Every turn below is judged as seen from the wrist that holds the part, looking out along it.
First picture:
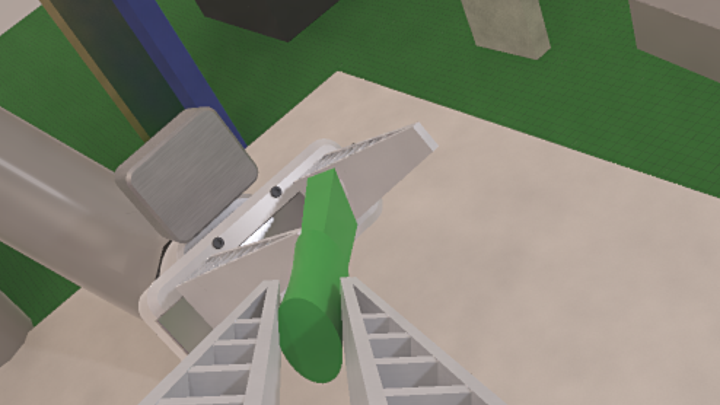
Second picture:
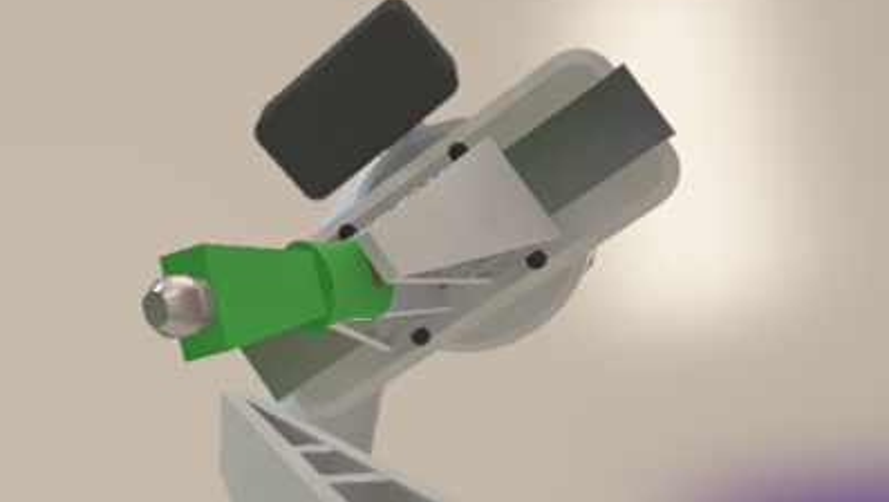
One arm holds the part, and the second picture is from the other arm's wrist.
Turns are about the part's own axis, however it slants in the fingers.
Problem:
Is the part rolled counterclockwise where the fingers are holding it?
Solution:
yes

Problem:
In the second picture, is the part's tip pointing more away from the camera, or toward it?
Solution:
toward
